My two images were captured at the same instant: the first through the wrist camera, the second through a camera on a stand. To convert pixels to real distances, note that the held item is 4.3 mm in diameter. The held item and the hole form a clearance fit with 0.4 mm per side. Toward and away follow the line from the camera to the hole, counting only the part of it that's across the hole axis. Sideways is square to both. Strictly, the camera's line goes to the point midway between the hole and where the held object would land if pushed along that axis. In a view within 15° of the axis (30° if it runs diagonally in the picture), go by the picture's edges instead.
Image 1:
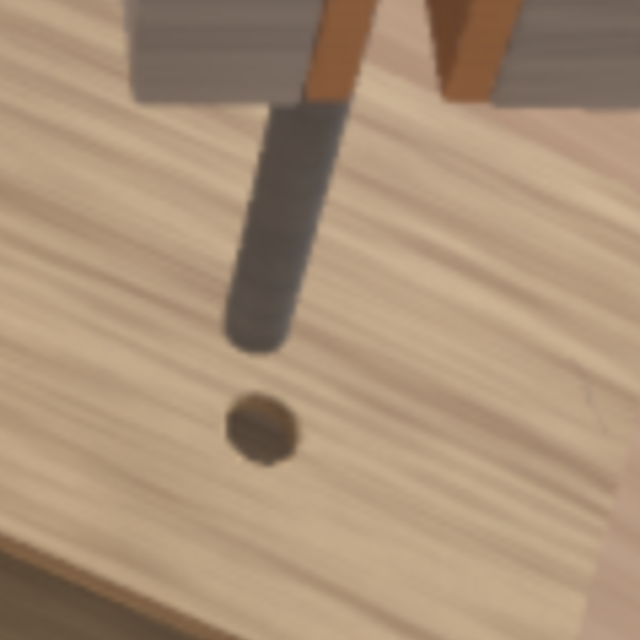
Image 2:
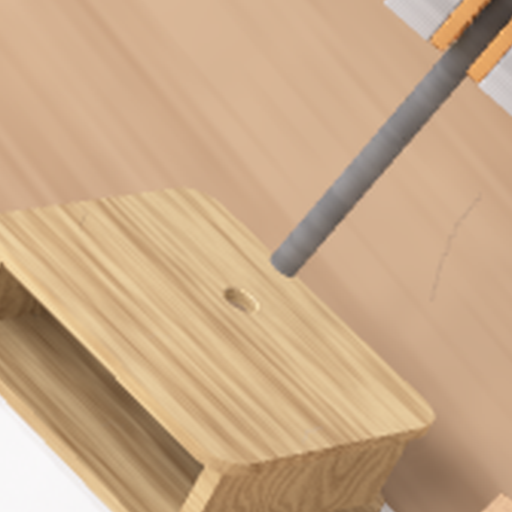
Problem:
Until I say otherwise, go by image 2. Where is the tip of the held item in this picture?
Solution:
[282, 266]
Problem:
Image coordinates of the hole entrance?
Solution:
[241, 299]
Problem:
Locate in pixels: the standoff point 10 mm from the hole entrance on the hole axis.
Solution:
[270, 245]
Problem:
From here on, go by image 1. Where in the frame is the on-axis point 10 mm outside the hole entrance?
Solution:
[310, 356]
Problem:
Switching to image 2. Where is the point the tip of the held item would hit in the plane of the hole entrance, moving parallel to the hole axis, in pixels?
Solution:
[254, 317]
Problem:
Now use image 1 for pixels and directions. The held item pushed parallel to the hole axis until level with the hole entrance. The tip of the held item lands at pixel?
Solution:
[213, 395]
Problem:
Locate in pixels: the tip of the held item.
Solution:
[255, 325]
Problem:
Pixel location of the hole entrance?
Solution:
[262, 429]
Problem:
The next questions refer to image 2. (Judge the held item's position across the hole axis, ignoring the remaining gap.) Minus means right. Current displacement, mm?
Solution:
-3 mm
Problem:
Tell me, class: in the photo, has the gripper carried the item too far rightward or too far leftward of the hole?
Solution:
It has carried it too far rightward.
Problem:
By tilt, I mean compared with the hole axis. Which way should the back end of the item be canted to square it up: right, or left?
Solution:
It should be canted left.
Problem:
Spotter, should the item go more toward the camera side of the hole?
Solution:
No
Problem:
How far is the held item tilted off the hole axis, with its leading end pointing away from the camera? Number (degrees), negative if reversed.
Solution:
0.6
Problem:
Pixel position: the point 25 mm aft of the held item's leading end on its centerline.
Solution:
[387, 144]
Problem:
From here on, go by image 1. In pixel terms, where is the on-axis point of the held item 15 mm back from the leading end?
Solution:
[286, 201]
